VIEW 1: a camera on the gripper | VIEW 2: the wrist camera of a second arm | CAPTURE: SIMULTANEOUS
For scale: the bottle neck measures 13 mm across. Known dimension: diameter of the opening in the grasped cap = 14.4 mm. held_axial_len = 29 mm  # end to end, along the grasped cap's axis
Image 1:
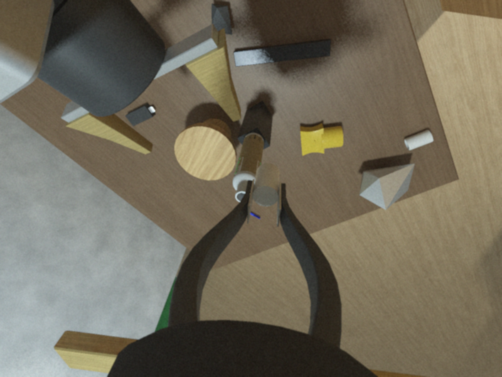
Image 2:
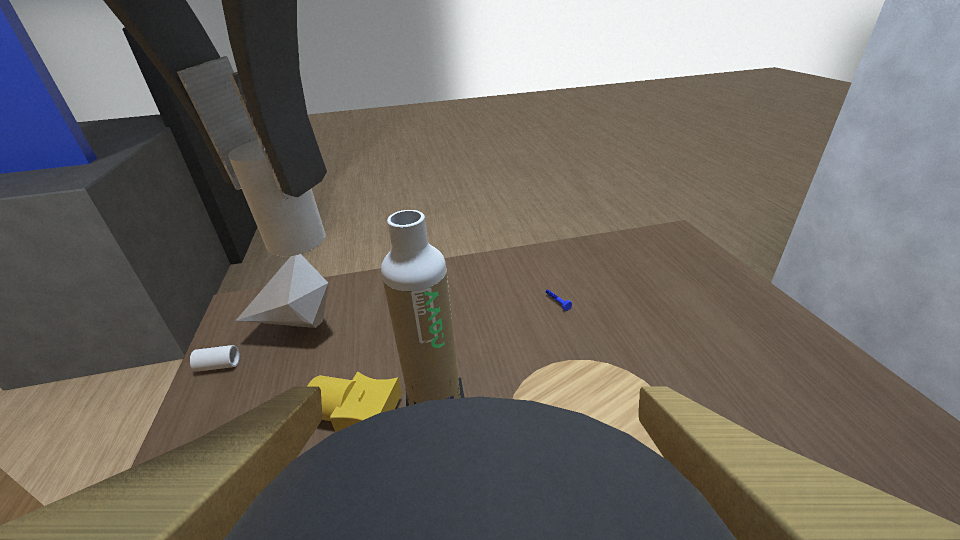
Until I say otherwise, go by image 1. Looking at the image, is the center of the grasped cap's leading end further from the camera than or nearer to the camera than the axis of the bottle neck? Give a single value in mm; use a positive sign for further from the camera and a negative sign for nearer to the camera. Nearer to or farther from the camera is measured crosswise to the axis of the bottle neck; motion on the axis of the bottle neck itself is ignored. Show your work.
Image 1: leading end at x=267, y=172, bottle neck at x=242, y=197
Image 2: leading end at x=296, y=241, bottle neck at x=405, y=217
Let g be the gap along the axis, d the offset away from image 1's camera, and s the offset to the right in image 1
s ≈ 17.4 mm
In image 1 it looks -22.4 mm out along the axis: 0.67 g + 0.74 d - 0.05 s = -22.4
In image 2 it looks -2.5 mm out along the axis: 0.9 g + 0.32 d + 0.3 s = -2.5
Solving: g = 2.6 mm, d = -31.5 mm
=> -31.5
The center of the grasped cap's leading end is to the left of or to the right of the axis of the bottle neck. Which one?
right
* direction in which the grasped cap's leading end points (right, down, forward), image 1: [0.11, -0.59, 0.80]
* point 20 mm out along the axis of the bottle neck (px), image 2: x=396, y=161
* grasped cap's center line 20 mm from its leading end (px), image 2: x=275, y=181
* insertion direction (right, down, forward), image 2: [0.05, 0.83, 0.56]
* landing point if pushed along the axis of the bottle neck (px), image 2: x=299, y=248
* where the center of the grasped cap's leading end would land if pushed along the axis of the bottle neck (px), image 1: x=268, y=170
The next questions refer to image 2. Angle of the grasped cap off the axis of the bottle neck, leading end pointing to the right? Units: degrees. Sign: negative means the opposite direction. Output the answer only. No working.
1
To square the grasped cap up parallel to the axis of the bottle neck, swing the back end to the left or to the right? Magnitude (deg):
right, 1°
